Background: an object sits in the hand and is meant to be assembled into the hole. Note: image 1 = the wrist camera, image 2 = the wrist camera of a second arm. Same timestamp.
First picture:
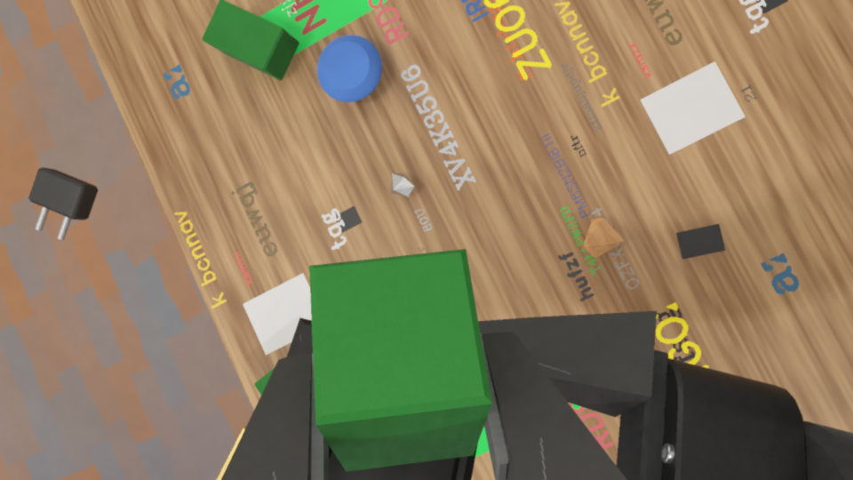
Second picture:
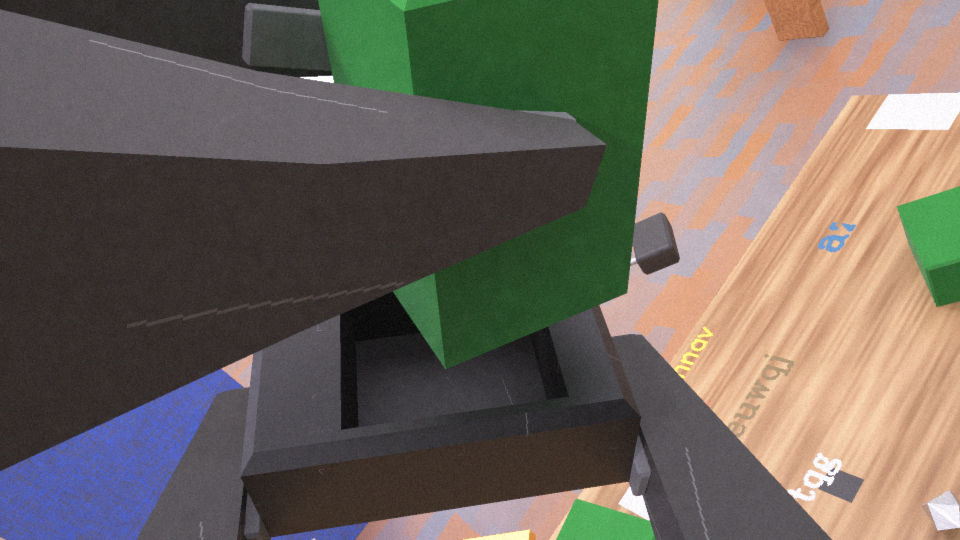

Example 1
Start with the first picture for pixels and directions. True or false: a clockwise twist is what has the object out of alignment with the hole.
False
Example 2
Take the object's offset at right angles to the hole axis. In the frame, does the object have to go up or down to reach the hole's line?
It has to go down in the frame.
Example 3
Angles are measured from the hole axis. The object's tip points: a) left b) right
b
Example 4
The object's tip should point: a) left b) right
a
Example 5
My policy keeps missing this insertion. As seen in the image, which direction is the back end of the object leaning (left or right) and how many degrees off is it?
Left, 3 degrees
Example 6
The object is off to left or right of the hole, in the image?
Right
